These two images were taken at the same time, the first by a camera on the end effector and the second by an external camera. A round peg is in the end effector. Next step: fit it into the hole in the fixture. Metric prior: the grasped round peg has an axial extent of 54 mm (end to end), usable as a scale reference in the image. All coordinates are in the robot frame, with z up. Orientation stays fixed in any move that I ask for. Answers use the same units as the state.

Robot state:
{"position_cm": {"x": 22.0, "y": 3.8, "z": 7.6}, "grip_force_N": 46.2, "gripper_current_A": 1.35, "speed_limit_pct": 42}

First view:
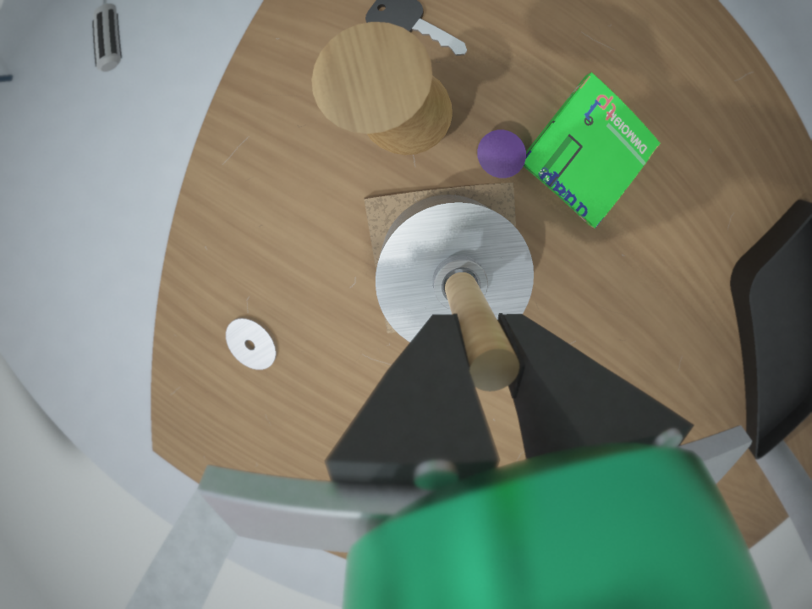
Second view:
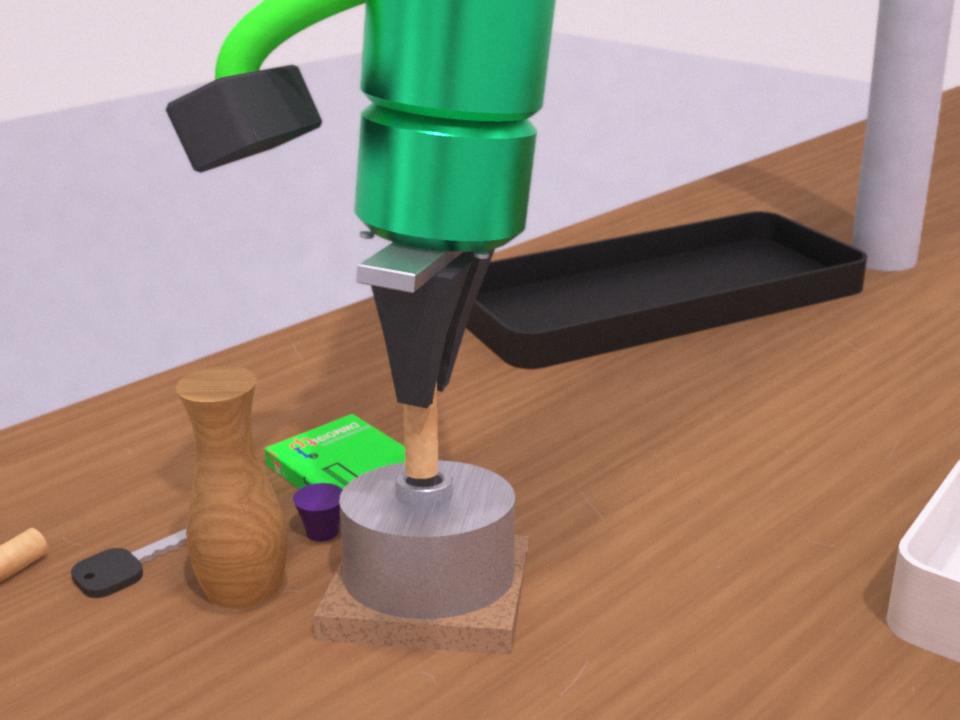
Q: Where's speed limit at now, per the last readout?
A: 42%

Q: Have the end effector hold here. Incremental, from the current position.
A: {"x": 0.0, "y": 0.0, "z": 0.0}
